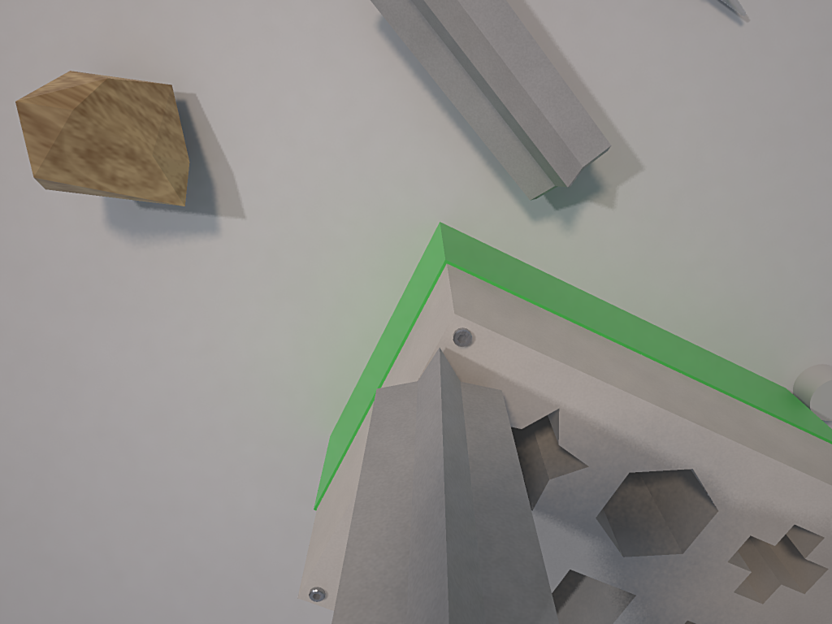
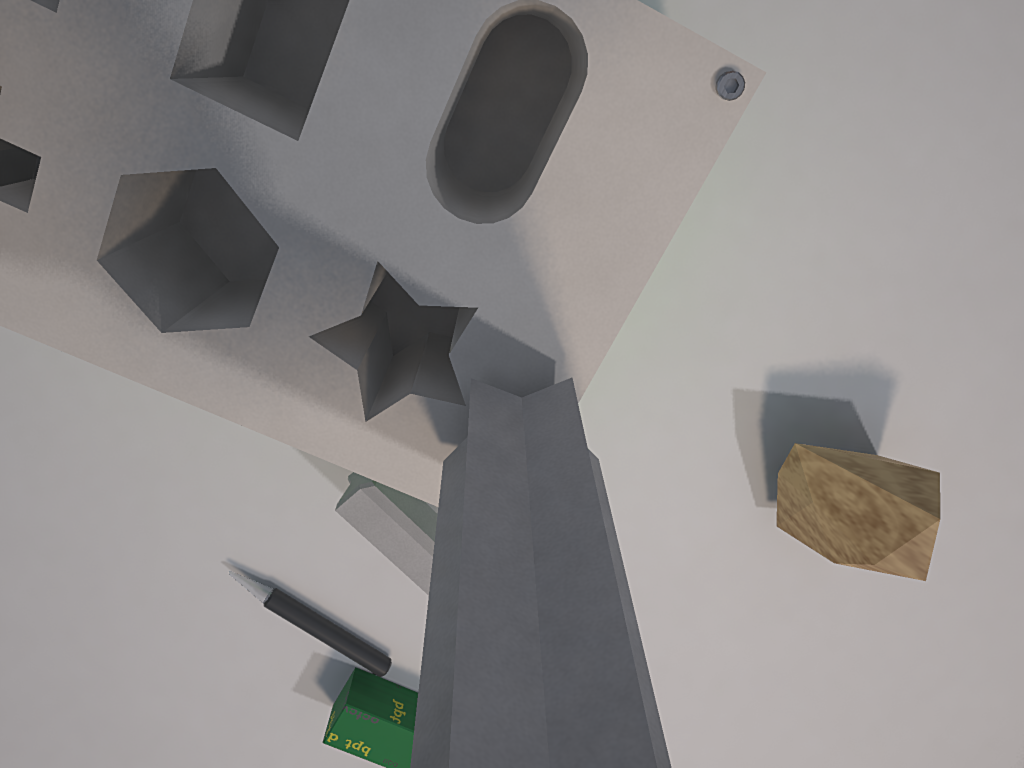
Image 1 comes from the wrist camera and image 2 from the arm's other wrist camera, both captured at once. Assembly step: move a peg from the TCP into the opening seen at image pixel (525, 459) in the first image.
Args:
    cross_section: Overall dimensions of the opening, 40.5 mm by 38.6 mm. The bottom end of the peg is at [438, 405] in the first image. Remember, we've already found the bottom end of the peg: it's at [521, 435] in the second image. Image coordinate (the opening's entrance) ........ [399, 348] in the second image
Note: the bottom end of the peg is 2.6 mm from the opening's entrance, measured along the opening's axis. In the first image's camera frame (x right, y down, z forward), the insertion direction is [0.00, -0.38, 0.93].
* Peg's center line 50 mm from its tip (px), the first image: [441, 504]
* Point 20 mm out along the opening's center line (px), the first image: [536, 499]
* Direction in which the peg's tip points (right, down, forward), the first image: [0.02, -0.32, 0.95]
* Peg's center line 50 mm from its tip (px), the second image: [530, 571]
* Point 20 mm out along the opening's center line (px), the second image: [386, 380]
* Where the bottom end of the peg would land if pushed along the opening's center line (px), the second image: [521, 431]
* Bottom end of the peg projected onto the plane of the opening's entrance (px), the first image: [438, 401]
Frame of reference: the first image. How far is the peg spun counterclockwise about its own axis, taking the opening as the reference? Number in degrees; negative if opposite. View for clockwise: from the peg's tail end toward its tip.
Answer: 26
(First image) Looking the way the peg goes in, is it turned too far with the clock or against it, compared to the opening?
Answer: Against it
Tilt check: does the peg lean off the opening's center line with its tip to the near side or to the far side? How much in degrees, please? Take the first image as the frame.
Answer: Far side, 4°
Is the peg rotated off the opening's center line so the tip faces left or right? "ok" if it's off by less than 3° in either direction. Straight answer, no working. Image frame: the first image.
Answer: ok
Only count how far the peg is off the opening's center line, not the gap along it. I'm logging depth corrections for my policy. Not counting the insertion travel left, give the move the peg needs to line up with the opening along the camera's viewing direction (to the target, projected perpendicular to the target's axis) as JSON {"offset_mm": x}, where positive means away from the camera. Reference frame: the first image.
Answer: {"offset_mm": 27}
